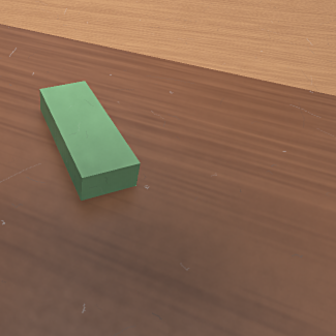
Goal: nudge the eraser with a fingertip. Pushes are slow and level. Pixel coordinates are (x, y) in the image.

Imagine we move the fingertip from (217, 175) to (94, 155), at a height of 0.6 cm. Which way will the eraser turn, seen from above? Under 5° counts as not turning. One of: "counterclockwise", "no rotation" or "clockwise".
clockwise
